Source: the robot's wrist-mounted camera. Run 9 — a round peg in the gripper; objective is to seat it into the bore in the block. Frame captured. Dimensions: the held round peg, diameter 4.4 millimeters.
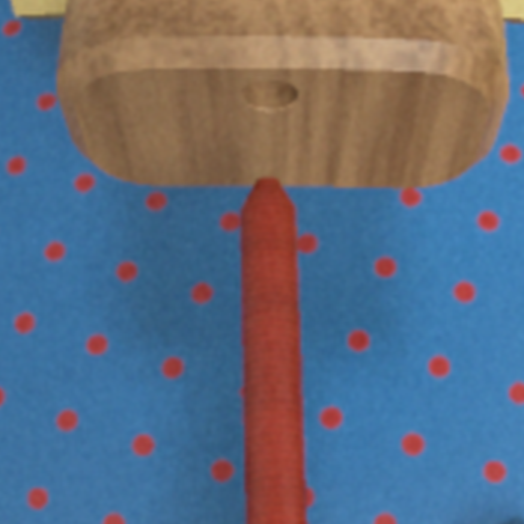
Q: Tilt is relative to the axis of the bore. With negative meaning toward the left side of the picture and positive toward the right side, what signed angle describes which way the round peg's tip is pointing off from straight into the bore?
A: -2°

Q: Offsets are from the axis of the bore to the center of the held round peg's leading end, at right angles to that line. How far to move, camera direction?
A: 2.0 mm away from the camera.

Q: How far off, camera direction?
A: 2.0 mm too close to the camera.

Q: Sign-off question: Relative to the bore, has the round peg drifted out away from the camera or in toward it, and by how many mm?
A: In toward the camera, 2.0 mm
